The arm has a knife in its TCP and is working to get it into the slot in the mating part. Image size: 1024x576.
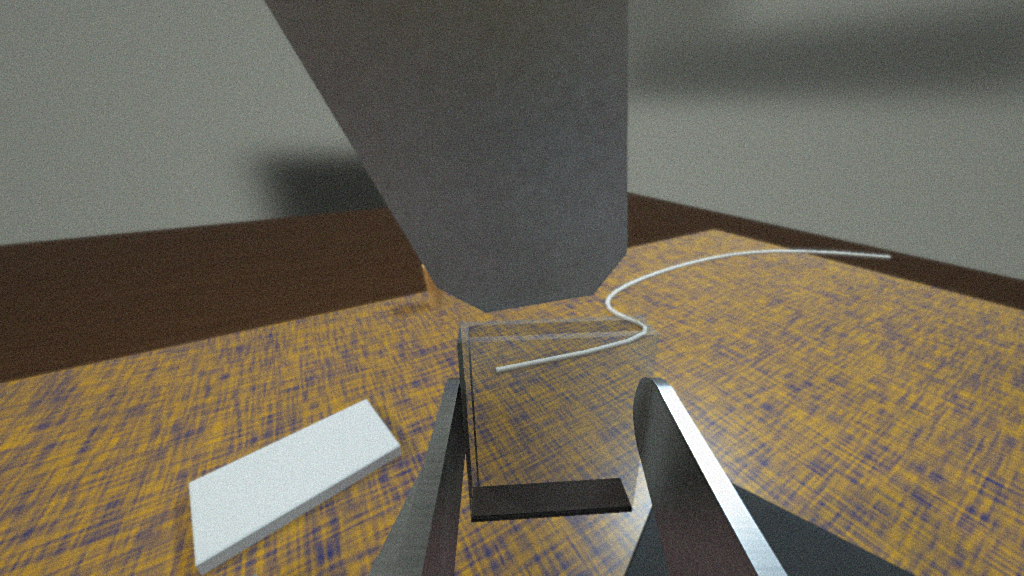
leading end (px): (537, 301)
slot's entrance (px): (555, 328)
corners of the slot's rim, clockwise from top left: (468, 326), (636, 319), (645, 330), (467, 337)
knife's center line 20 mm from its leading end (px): (506, 193)
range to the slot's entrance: 5.8 cm
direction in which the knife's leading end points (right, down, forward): [0.24, 0.65, 0.73]
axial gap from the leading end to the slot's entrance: 5.3 mm
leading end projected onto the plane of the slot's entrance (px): (537, 332)
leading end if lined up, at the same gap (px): (556, 298)
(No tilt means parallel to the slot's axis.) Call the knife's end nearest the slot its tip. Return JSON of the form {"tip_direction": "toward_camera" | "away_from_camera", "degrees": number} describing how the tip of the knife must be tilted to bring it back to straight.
{"tip_direction": "toward_camera", "degrees": 28.1}
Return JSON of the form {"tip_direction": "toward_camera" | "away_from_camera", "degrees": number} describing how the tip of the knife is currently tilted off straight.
{"tip_direction": "away_from_camera", "degrees": 28.1}
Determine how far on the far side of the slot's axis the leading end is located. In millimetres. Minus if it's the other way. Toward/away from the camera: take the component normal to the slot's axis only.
-1.6
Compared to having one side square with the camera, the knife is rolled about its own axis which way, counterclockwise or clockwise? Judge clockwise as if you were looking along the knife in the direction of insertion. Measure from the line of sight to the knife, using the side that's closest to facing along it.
clockwise
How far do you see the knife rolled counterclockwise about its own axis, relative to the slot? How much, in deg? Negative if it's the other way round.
-5.7
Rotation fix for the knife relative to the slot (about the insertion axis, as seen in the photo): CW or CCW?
CCW
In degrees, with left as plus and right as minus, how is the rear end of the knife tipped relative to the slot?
+10.1°
